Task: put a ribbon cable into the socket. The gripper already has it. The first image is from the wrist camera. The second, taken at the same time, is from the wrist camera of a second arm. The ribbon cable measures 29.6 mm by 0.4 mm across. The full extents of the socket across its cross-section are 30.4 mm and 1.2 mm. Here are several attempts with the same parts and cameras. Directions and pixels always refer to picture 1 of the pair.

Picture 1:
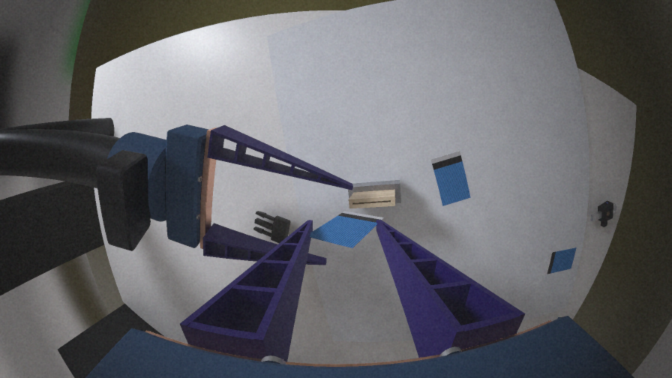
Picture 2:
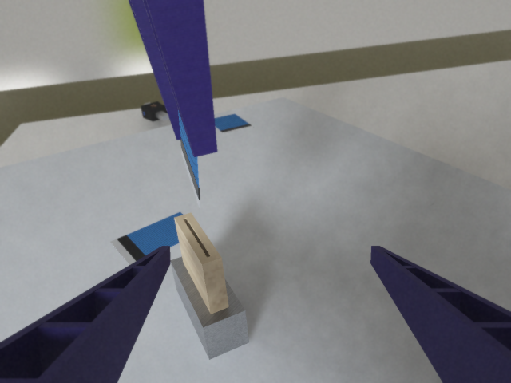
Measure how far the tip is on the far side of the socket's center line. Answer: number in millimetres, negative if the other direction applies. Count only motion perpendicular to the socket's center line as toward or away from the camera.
+2.2
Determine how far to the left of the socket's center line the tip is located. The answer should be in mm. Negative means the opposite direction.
+2.3
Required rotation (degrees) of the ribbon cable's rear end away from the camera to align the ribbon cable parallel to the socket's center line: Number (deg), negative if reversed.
-8
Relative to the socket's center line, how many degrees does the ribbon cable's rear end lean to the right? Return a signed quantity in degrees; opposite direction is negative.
-15
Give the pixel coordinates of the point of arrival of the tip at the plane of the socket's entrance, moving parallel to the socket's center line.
(367, 204)
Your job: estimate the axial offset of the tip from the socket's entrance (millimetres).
26.5 mm

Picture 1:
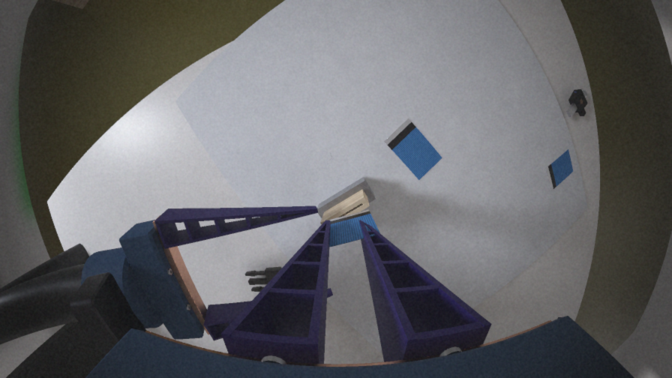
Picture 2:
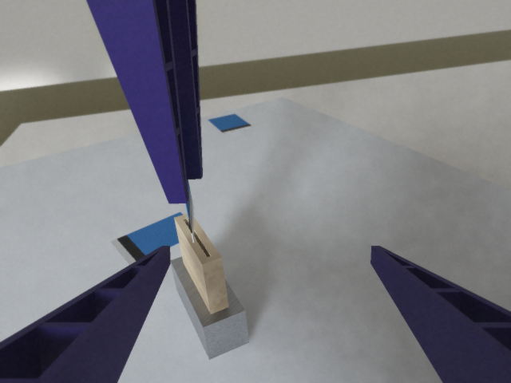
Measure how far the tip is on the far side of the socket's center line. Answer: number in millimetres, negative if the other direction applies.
-1.3
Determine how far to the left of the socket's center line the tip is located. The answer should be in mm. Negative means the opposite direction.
-2.7
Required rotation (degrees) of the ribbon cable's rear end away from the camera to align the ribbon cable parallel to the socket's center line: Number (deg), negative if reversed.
+3
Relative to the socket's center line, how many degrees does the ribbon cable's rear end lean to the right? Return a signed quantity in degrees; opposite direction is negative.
+4
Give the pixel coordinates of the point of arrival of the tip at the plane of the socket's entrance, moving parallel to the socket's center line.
(348, 213)
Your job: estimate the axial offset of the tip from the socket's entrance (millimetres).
4.0 mm
